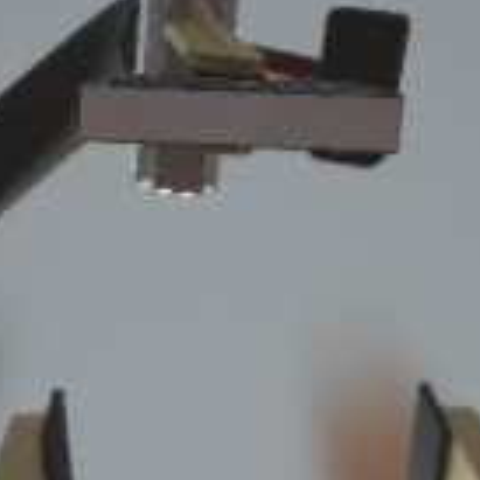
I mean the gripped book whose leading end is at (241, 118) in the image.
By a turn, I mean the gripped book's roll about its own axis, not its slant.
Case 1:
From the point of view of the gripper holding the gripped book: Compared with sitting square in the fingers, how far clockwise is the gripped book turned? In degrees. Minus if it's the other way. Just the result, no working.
+4
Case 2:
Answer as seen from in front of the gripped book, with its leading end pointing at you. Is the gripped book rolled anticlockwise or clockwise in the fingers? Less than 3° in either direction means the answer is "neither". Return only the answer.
Anticlockwise
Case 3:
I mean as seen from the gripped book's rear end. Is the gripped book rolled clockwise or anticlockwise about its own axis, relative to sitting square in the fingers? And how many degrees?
Clockwise, 4°
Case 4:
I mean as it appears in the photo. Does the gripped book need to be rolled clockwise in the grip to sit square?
Yes
